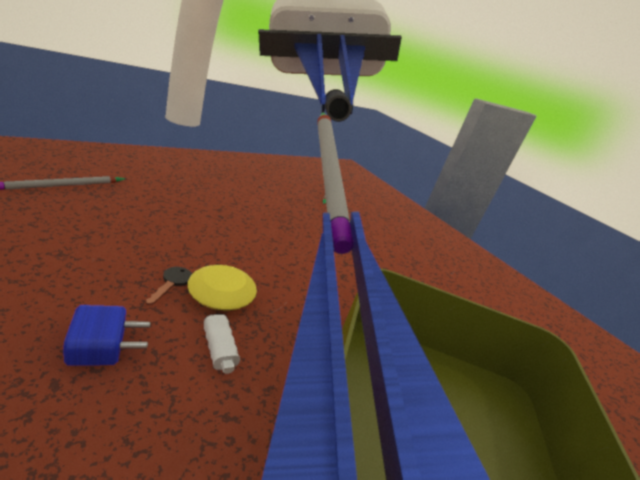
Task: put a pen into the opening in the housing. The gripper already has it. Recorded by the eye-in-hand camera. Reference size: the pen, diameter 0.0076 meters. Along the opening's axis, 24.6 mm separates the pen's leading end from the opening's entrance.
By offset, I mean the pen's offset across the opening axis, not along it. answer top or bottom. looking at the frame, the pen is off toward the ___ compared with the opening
top
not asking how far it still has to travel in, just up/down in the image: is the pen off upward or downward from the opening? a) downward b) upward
b
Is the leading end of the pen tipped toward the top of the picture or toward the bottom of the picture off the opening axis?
up
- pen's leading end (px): (322, 112)
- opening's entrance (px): (338, 108)
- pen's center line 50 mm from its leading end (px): (327, 147)
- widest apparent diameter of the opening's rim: 21 px
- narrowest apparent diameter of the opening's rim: 20 px
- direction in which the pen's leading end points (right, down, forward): [-0.05, -0.60, 0.80]
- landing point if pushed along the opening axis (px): (321, 106)
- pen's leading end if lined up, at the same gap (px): (342, 115)
